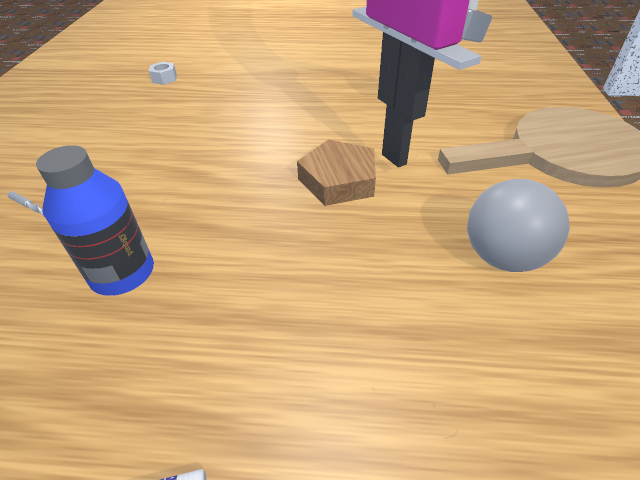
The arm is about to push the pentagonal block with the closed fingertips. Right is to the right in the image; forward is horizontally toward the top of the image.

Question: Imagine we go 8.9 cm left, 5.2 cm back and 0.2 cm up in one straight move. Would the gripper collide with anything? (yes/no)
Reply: yes
